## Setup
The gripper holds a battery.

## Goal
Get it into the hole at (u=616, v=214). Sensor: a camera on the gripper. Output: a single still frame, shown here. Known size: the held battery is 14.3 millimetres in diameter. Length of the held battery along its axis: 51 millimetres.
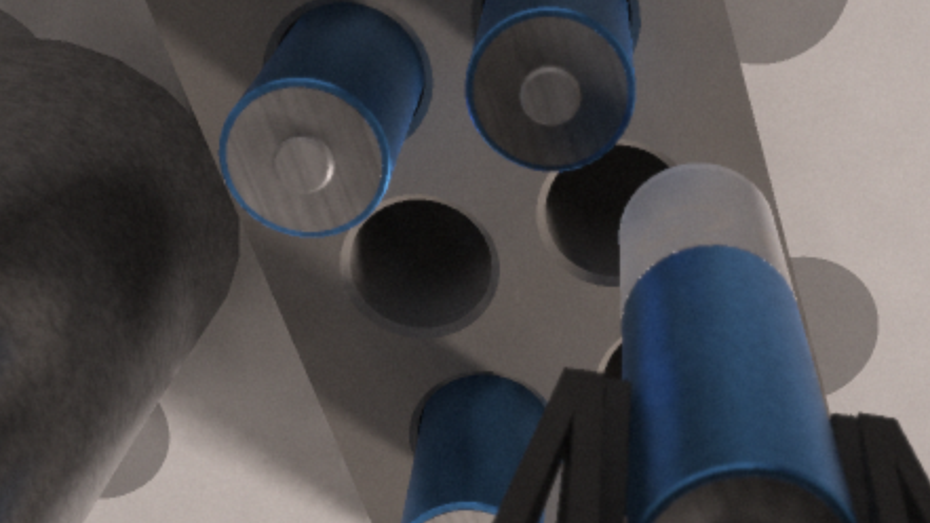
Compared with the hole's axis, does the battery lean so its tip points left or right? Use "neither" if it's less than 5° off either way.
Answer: neither
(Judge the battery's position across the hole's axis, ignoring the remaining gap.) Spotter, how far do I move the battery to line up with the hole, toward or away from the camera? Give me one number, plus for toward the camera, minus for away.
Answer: -4.7 mm
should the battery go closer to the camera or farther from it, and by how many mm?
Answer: farther from the camera, 4.7 mm
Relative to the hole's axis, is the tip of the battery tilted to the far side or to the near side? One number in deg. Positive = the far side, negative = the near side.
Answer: -1
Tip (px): (696, 234)
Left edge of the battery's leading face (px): (619, 242)
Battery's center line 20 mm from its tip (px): (711, 335)
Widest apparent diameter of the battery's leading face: 155 px
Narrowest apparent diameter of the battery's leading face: 141 px
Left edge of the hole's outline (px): (545, 223)
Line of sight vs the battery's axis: 24°
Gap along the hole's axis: 18.8 mm
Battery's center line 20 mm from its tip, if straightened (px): (714, 331)
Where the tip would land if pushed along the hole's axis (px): (683, 164)
